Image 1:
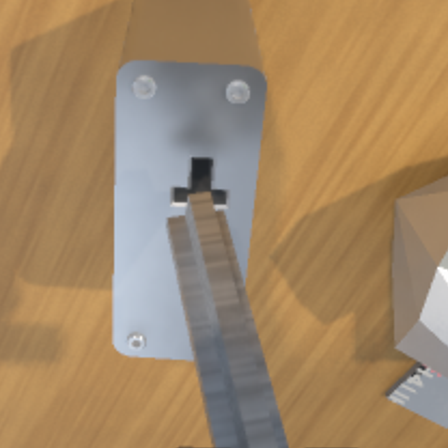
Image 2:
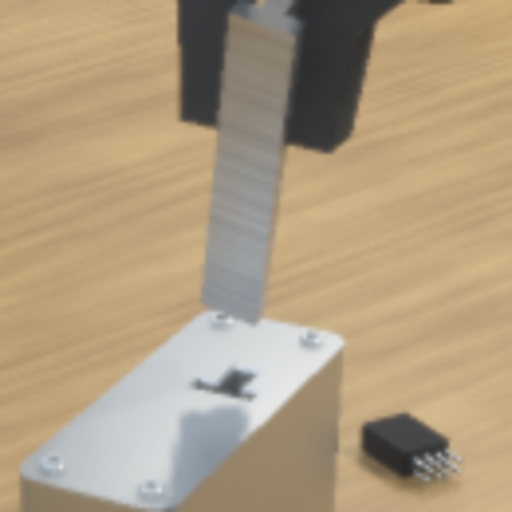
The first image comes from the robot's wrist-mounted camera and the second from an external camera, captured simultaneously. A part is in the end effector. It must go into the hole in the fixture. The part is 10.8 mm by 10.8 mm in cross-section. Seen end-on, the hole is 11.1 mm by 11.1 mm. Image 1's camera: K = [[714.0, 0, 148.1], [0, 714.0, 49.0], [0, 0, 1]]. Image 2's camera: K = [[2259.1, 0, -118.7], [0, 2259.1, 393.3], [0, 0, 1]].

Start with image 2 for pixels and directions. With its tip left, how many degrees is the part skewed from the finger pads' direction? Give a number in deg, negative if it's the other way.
+10
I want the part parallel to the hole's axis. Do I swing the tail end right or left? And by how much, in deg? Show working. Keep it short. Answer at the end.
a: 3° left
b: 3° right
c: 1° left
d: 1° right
Tip at (240, 294)
50 mm back along its center line: (265, 97)
If it were straight, that would be at (250, 20)
The difference has a component of 17.2 px right
At about 6.21 px/mm, that's 17.2 / 6.21 = 2.8 mm
Its tail end leans asin(2.8 / 50) = 3° that way, so its tip points left
=> a
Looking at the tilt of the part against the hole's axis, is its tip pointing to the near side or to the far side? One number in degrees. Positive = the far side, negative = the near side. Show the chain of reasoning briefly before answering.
If it were straight, the part would be seen about 67° from end-on
It's seen about 39° from end-on
Its tail end leans 67 - 39 = 28° to the near side, so its tip points to the far side
=> +28
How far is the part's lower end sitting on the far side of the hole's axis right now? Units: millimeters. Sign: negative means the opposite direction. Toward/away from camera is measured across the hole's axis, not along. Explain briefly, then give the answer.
Image 2: tip at (240, 294), hole at (233, 380)
Image 1: tip at (196, 208), hole at (201, 182)
Let g be the gap along the axis, d the offset away from image 2's camera, and s the offset to the right in image 2
s ≈ 0.7 mm
In image 2 it looks 15.3 mm out along the axis: 0.9 g + 0.43 d = 15.3
In image 1 it looks 4.5 mm out along the axis: 0.57 g - 0.78 d - 0.27 s = 4.5
Solving: g = 14.7 mm, d = 4.8 mm
=> +4.8
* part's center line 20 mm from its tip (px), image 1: (222, 314)
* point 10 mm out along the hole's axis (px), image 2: (235, 329)
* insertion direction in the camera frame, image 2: [0.04, 0.90, 0.44]
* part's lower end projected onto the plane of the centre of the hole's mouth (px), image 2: (238, 369)
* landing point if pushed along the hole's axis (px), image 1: (196, 163)
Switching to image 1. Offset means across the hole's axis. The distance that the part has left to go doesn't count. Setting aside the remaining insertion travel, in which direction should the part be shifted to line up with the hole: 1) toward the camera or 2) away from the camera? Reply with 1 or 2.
2
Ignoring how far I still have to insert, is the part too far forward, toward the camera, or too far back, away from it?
It's too far forward.
